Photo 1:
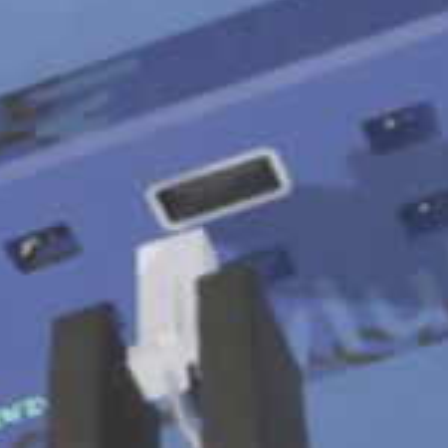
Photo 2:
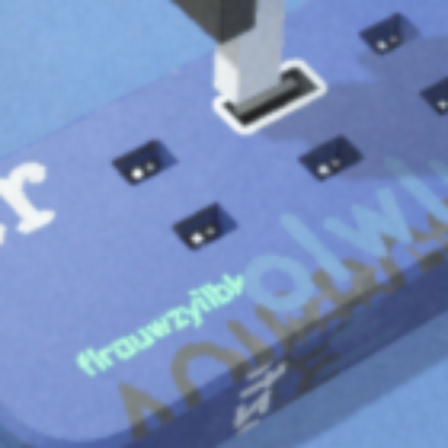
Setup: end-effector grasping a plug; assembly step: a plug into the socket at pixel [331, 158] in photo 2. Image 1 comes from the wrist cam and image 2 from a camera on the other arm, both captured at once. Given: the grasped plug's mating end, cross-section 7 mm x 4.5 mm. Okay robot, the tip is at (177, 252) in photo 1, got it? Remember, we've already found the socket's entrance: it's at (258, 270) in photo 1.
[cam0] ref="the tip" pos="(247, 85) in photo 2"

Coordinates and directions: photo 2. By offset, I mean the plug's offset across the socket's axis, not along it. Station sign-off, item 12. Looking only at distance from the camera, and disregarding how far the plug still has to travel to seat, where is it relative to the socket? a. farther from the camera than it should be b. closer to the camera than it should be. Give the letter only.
a
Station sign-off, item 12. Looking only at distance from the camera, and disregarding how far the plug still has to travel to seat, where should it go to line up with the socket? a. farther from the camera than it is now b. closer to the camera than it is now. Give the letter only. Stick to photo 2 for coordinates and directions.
b
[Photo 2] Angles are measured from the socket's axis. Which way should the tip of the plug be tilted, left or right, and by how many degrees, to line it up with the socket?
Left, 4 degrees
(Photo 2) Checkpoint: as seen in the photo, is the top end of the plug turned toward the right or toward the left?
left
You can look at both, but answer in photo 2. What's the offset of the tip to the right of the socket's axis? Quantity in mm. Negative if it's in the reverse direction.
-11.6
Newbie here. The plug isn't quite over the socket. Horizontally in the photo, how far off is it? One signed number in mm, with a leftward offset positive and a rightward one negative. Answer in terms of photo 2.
+11.6 mm
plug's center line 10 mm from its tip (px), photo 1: (179, 314)
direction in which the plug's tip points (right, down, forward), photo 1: [-0.02, -0.56, 0.83]
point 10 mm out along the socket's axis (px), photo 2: (341, 102)
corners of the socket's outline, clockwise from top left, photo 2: (295, 158), (341, 133), (366, 158), (320, 183)
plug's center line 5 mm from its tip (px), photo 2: (249, 54)
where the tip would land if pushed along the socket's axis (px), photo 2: (242, 119)
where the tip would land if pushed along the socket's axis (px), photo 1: (174, 213)
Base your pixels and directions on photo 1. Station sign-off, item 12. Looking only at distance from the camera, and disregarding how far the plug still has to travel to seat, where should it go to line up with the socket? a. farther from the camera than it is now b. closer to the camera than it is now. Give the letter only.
a
